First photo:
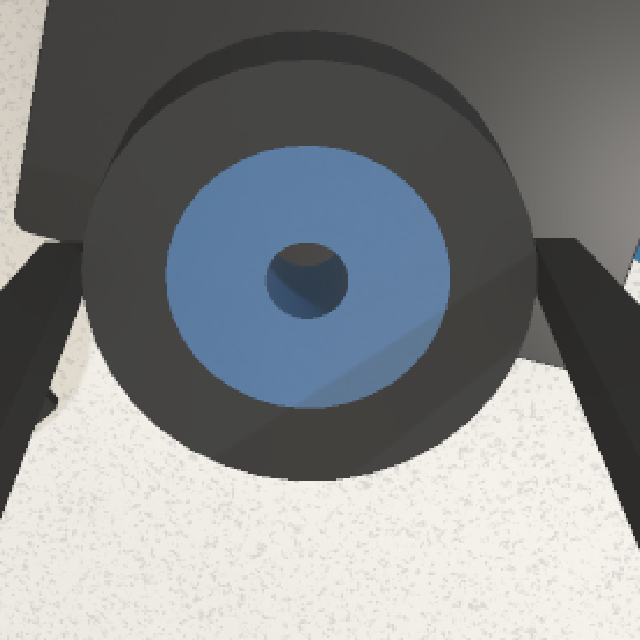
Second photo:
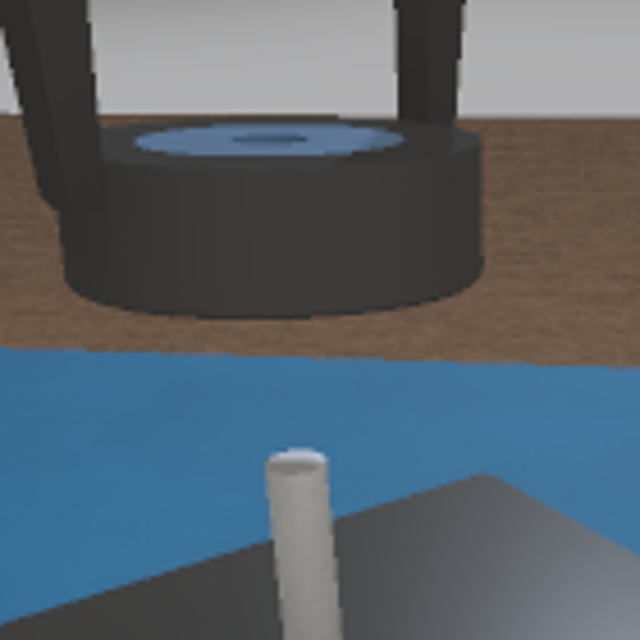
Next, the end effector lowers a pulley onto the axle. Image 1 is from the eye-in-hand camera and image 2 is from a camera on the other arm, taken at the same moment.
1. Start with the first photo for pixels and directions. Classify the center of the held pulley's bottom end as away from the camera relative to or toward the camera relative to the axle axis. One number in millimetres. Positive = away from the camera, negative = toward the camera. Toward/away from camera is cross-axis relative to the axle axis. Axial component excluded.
-3
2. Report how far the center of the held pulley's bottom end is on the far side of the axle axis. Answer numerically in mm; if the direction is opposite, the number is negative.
-3
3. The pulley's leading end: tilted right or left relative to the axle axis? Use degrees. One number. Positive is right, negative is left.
-4.9
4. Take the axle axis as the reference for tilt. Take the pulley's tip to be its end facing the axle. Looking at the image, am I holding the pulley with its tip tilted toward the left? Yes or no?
Yes
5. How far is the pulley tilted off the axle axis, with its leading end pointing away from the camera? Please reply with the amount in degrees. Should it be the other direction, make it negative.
4.0
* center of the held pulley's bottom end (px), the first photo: (306, 231)
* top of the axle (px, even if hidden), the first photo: (306, 181)
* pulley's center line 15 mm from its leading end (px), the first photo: (306, 272)
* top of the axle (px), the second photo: (295, 462)
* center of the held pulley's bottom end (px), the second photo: (277, 276)
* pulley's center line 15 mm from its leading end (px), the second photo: (271, 160)
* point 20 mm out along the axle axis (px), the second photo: (281, 325)
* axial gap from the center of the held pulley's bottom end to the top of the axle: 26 mm
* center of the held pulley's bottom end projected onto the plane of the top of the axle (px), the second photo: (295, 452)
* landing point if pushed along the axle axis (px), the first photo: (322, 165)
